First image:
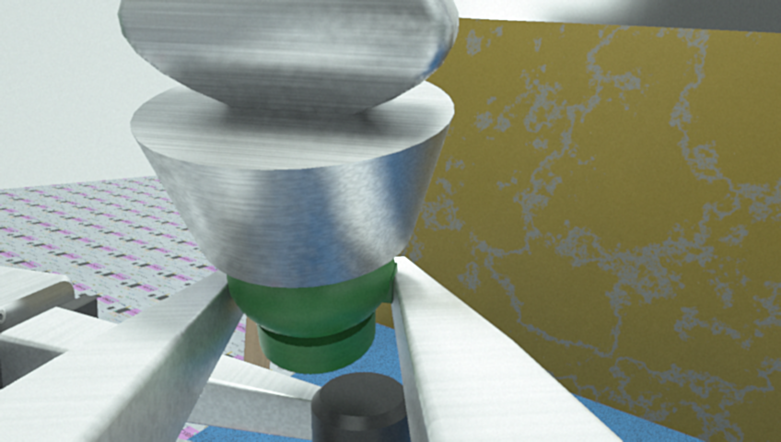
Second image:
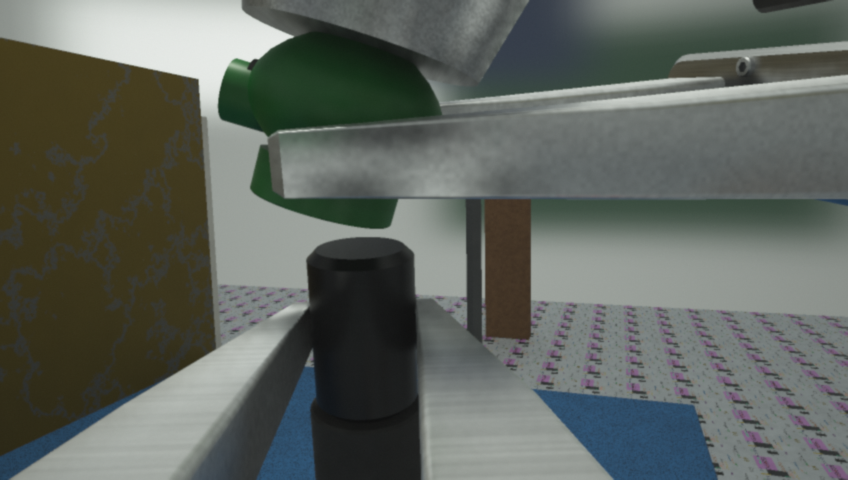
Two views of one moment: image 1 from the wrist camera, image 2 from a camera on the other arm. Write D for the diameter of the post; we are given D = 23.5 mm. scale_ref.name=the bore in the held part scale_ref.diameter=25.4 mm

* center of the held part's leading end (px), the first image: x=318, y=332
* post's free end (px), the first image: x=362, y=392
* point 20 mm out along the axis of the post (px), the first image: x=361, y=310
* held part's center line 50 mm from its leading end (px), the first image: x=301, y=135
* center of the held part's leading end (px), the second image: x=321, y=206
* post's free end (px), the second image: x=360, y=247
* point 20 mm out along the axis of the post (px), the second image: x=355, y=155
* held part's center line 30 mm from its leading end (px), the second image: x=363, y=51
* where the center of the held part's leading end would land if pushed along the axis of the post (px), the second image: x=325, y=263
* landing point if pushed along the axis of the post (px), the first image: x=319, y=375
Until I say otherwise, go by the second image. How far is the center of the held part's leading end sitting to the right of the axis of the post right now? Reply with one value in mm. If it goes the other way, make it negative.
-7.3
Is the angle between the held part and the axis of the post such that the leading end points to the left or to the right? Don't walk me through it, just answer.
left
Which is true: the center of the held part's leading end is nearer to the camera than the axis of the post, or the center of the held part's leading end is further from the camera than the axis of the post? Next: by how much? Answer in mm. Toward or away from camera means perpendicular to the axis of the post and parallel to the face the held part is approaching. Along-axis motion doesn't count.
nearer, 11.2 mm
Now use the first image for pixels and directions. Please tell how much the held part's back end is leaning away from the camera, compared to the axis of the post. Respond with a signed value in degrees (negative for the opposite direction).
-18.0
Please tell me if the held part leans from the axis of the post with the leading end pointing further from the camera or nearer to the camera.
further
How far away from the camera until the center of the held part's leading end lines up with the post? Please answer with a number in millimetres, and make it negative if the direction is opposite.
-8.9
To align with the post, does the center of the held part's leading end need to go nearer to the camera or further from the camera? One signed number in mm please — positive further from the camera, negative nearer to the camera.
-8.9
